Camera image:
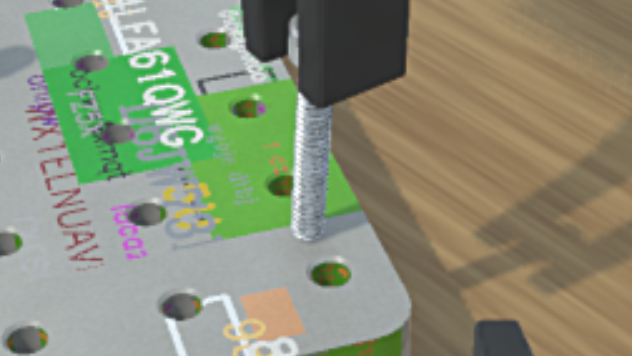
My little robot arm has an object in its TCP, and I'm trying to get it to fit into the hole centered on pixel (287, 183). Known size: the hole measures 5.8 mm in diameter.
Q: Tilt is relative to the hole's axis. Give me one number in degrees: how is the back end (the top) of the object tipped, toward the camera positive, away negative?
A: +5°

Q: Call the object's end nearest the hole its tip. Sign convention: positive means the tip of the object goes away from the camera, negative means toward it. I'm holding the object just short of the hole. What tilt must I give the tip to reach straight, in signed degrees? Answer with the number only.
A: -5

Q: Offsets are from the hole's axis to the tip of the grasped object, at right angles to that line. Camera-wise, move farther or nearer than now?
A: Farther

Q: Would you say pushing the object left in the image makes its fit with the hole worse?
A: No

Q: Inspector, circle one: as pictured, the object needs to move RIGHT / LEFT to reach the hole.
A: Left

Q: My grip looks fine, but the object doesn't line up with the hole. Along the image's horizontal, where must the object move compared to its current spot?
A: To the left of it.

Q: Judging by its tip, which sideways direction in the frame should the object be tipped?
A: Right

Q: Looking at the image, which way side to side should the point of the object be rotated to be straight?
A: Right

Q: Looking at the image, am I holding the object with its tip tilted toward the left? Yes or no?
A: Yes
